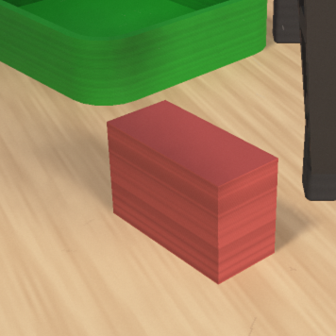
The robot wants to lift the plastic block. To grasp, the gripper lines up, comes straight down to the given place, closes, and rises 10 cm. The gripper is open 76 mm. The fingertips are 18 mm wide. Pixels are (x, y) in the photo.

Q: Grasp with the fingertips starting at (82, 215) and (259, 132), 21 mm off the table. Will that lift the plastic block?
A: Yes
